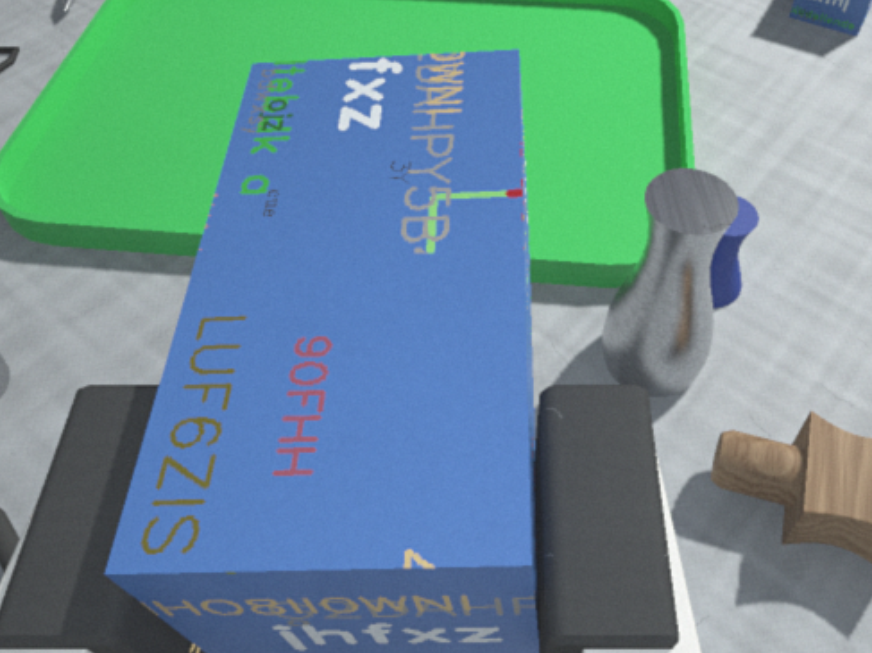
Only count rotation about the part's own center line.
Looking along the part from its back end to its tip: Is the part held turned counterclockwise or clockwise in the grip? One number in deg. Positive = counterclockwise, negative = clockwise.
3.7
